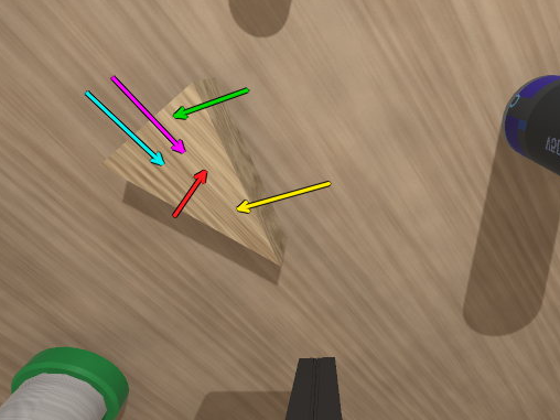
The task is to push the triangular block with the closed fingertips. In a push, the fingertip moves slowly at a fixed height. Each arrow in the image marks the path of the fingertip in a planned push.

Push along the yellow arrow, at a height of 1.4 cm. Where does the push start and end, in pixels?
From (328, 183) to (238, 208)

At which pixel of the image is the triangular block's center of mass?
(206, 168)

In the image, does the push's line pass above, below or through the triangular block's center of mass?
Below it

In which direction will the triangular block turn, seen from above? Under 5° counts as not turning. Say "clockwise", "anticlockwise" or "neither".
clockwise
